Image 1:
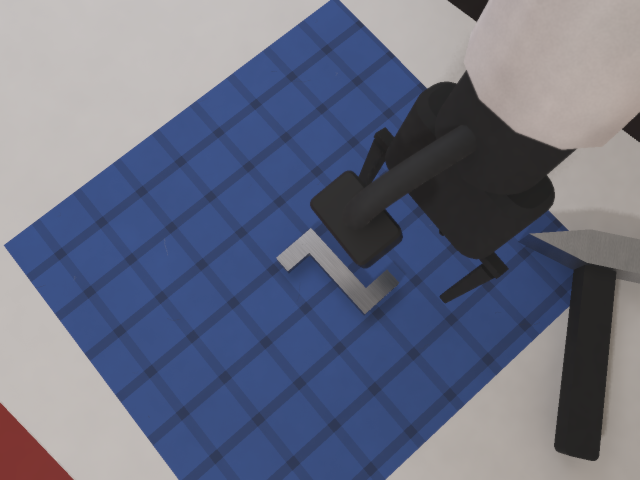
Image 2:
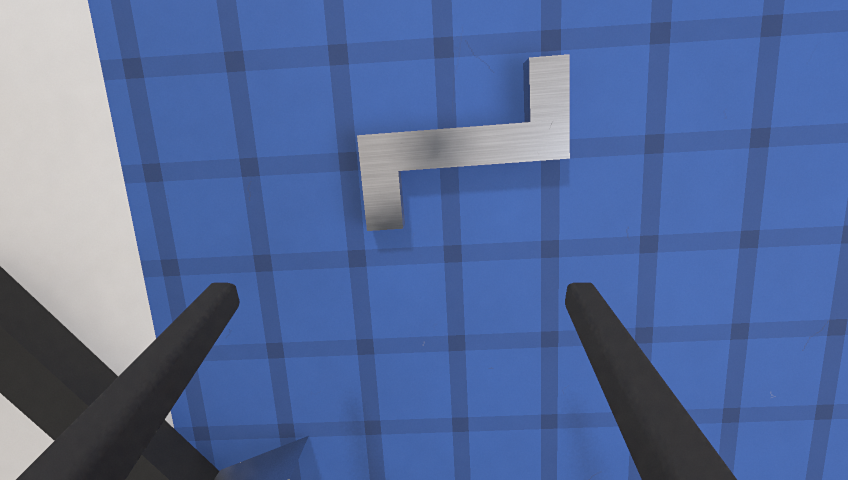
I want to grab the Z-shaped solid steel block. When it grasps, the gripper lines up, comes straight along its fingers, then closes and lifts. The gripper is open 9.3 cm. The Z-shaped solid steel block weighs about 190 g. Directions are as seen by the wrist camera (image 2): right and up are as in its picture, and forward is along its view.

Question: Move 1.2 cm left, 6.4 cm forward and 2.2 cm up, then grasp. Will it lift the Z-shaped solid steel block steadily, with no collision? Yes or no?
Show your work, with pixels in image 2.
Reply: Open fingertips: [273, 225] and [488, 224]
Their height above the table: 0.7 cm
Way in: clear.
The fingers overlap it by 0.5 cm from their tips.
Width at the pads: 1.4 cm
Once gripped, the pads press on it head-on.
Weight: about 190 g
Center of mass: [462, 146]
The pads can hold that.
Answer: Yes

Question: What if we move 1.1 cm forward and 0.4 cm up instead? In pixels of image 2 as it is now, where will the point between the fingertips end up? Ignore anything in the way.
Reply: [402, 277]

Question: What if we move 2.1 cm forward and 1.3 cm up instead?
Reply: [403, 246]

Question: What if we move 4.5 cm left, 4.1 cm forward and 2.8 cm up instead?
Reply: [287, 207]

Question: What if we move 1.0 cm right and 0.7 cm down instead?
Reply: [435, 320]

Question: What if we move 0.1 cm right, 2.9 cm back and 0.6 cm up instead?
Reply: [396, 281]

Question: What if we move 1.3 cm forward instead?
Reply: [402, 289]
